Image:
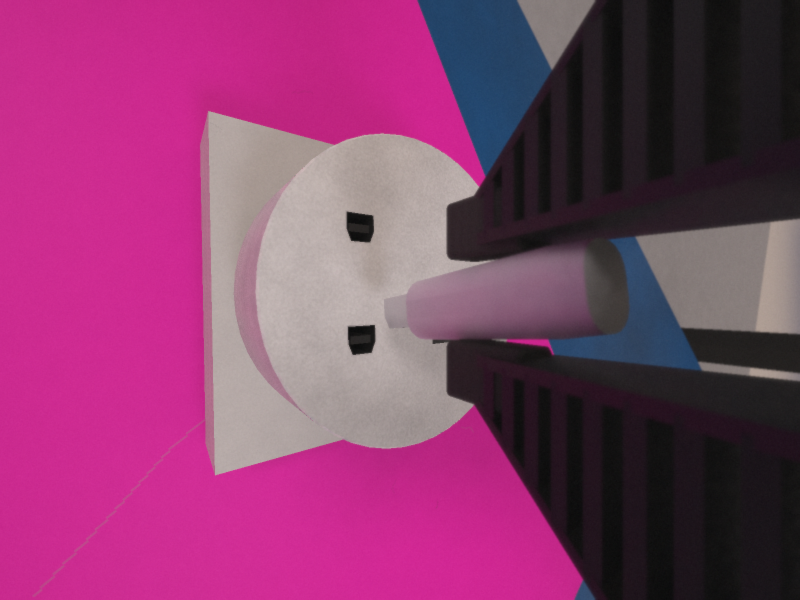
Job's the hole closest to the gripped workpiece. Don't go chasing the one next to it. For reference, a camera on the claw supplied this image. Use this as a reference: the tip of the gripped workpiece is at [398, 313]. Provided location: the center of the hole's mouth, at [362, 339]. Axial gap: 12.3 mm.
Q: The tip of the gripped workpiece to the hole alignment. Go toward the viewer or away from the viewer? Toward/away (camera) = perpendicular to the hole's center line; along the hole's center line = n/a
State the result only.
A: toward
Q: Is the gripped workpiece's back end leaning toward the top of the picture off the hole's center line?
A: yes
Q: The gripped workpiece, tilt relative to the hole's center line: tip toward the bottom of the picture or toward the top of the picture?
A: down
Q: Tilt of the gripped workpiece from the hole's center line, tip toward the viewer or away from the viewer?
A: away
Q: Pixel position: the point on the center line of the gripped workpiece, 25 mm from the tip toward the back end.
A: [464, 304]
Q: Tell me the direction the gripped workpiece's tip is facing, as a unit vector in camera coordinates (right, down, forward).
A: [-0.51, 0.10, 0.86]
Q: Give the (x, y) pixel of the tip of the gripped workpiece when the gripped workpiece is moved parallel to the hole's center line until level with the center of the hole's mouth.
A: [373, 312]
